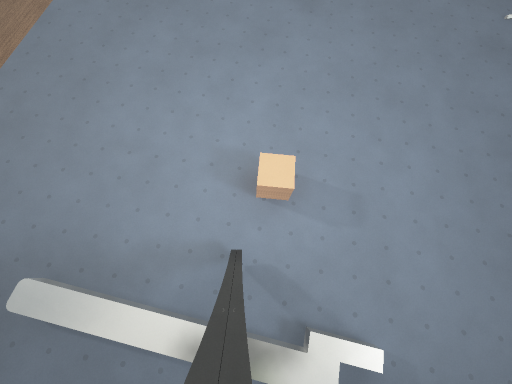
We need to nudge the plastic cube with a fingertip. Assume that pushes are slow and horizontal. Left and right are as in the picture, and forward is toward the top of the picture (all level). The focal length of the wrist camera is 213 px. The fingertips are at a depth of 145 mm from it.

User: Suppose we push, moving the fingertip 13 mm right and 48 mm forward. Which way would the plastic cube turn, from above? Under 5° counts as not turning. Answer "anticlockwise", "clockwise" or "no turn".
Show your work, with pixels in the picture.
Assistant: The push goes from [236, 255] to [255, 189].
In the picture, it goes mostly up.
The center of mass is at [274, 177].
The push's line passes left of the center of mass.
Pushing up, left of the center of mass, turns it clockwise.
Answer: clockwise

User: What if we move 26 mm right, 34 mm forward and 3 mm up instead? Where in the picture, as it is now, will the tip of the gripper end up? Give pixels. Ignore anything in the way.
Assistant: [273, 206]

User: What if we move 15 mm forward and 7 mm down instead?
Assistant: [238, 233]

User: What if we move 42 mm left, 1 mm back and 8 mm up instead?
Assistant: [170, 255]

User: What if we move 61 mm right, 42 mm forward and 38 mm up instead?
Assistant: [339, 176]
